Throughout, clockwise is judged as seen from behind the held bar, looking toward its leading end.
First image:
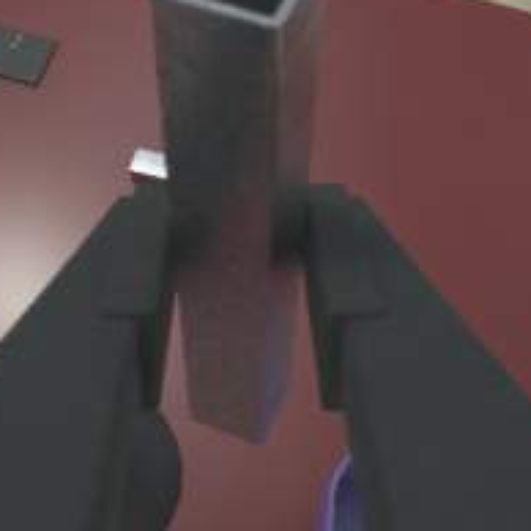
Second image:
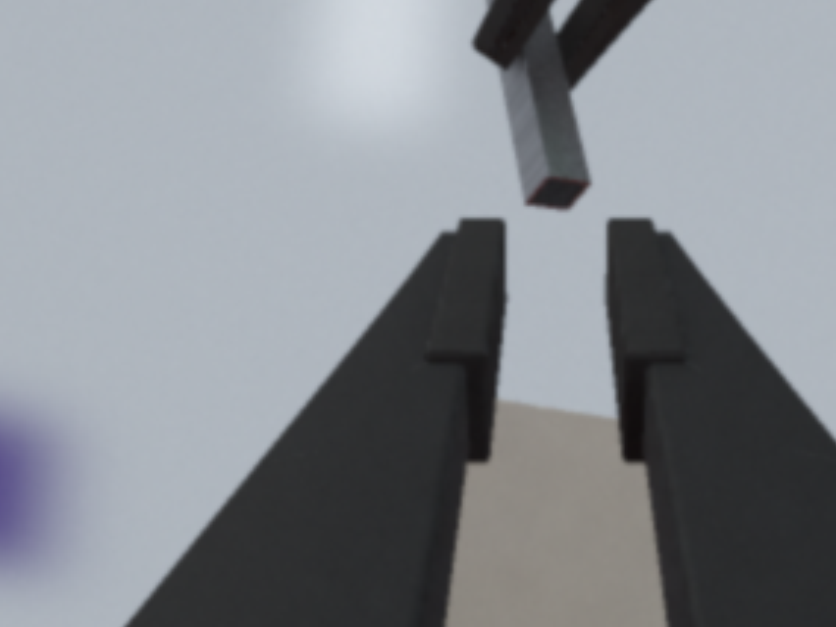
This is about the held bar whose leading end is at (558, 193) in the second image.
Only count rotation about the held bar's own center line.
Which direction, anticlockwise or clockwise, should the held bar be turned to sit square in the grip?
anticlockwise
